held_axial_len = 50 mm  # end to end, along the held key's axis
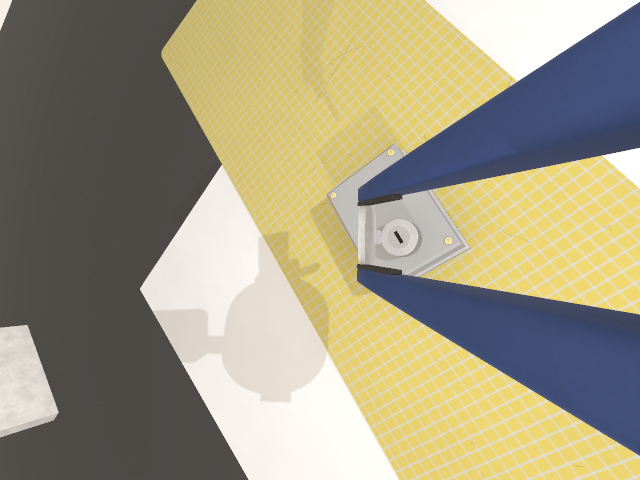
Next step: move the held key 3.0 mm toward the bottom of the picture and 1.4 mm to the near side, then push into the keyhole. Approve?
No. That move goes the wrong way. Swing the held key's back end 11° to the far side, pivoting on its tip. Roll it 33° counterclockwise, as seen from its back end. Move the held key 3.0 mm toward the top of the picture and 1.4 mm to the near side. Then guide it straight in.
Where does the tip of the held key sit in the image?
(379, 236)
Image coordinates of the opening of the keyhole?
(398, 237)
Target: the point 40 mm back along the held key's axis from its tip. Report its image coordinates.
(365, 235)
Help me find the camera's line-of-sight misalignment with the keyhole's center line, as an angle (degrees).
17°
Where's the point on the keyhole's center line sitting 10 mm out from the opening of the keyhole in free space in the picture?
(394, 235)
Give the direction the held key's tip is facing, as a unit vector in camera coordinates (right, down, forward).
[0.34, 0.00, 0.94]
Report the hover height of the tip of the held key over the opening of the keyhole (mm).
30.3 mm
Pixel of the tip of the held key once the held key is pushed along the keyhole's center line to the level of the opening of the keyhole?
(395, 240)
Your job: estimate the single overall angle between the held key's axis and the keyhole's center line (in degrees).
11°
